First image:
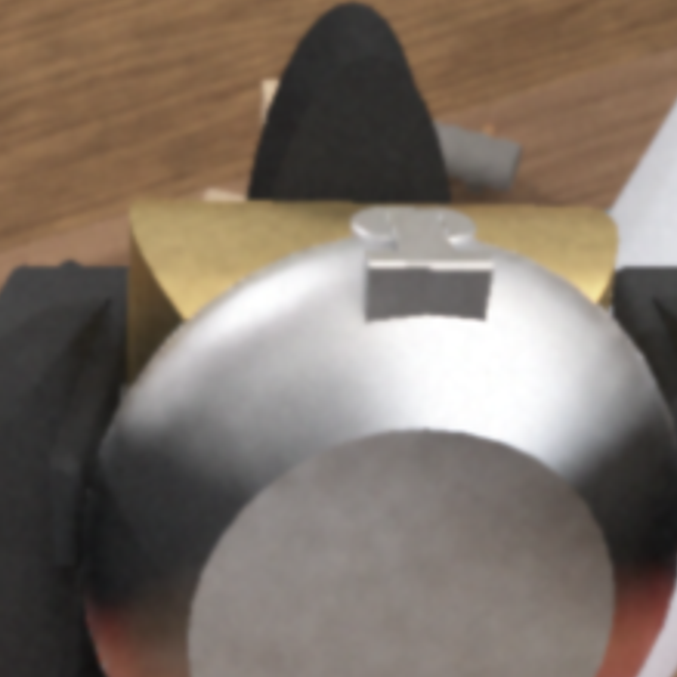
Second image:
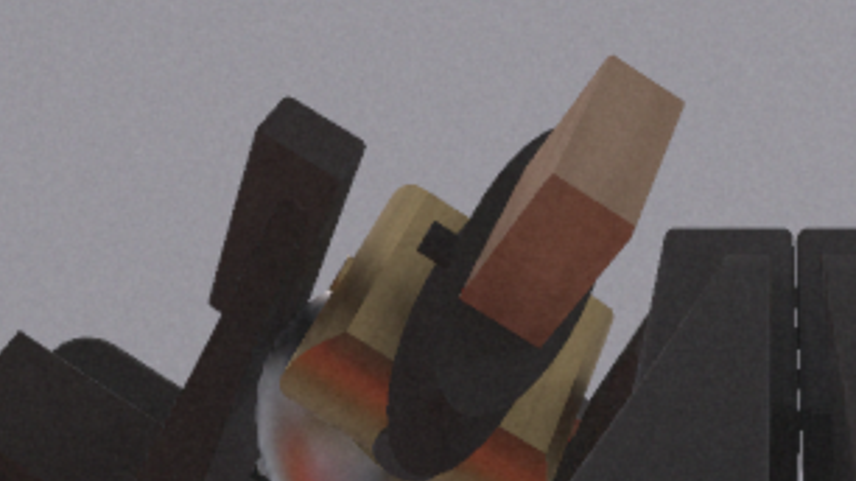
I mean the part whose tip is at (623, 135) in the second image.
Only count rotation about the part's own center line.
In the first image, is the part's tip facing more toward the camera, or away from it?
away

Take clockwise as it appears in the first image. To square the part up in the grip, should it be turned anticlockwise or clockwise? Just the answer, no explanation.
anticlockwise

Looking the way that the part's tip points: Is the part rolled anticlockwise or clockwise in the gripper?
clockwise
